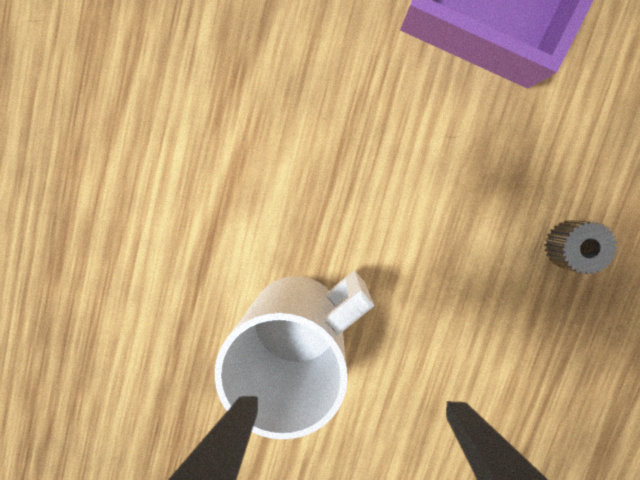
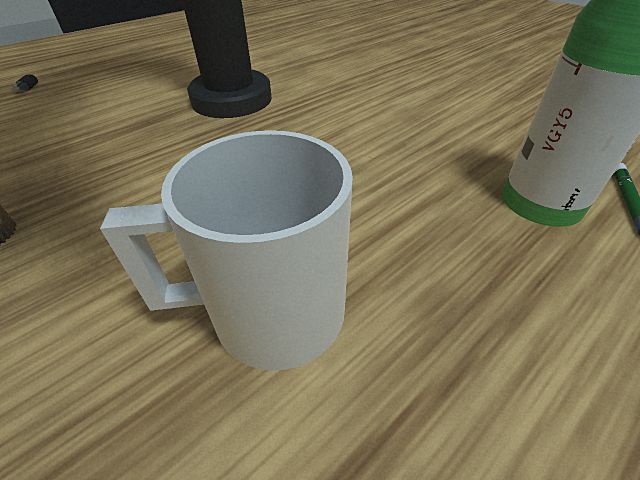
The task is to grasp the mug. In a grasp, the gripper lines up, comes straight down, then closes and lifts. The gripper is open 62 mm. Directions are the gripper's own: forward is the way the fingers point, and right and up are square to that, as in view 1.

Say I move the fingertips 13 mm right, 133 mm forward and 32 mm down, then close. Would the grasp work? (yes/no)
yes

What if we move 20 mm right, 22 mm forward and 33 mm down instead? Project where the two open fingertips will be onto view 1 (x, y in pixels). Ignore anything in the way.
(319, 450) and (475, 454)

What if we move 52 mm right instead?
(415, 407) and (608, 412)
